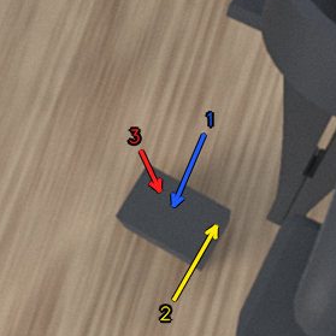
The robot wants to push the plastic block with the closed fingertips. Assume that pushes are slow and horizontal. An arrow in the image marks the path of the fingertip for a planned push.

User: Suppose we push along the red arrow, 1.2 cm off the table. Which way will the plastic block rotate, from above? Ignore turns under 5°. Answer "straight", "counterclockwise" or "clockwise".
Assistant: straight
